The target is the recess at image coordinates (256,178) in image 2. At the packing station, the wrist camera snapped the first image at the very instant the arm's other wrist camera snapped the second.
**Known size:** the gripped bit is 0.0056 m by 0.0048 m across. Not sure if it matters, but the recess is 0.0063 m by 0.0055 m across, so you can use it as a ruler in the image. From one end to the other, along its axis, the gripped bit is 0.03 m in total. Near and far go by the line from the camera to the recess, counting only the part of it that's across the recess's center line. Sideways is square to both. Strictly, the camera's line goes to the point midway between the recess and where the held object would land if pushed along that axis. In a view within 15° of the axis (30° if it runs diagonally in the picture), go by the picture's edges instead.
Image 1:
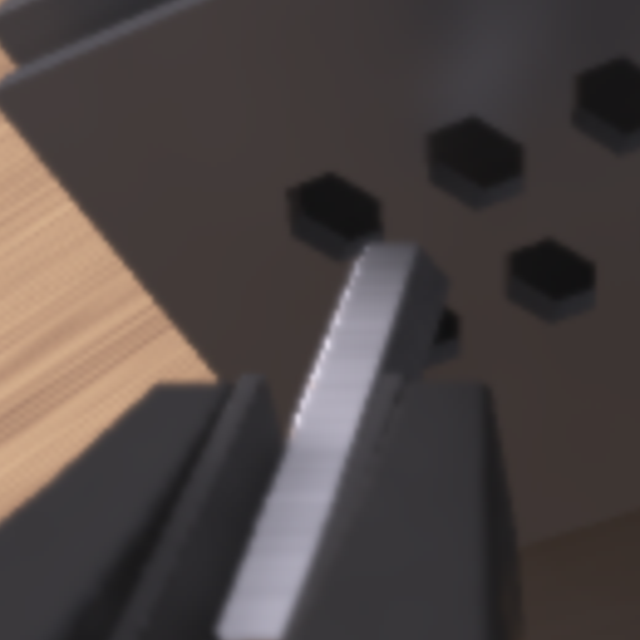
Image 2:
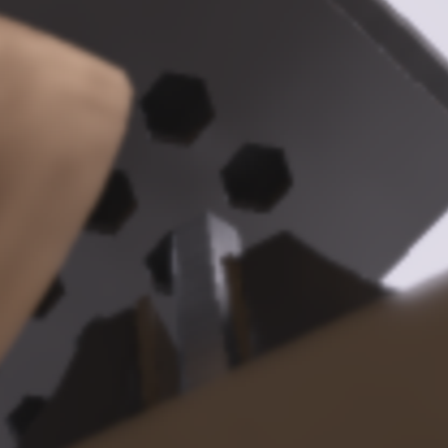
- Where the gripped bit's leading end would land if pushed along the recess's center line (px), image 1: x=429, y=213
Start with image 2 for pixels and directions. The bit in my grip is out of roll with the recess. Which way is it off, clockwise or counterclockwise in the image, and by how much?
Clockwise, by 23°.
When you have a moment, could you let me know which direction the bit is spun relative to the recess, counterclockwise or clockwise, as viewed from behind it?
Clockwise
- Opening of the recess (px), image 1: x=335, y=218
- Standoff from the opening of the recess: 7 mm
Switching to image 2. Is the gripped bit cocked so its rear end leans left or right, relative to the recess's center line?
Left
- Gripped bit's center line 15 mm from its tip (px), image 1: x=343, y=447
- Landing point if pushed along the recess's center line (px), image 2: x=197, y=214
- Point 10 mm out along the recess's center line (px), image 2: x=271, y=220
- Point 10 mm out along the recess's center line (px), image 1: x=286, y=314
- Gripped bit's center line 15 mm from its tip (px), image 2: x=213, y=325
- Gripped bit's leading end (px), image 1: x=401, y=278
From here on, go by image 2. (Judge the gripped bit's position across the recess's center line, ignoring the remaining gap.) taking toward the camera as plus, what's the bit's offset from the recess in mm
-1 mm
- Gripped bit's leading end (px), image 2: x=204, y=244
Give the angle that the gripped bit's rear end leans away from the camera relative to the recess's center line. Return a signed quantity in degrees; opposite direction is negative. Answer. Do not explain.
0
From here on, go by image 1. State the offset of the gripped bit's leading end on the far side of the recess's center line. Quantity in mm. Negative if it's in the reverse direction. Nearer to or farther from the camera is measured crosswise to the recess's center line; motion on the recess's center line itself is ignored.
-3
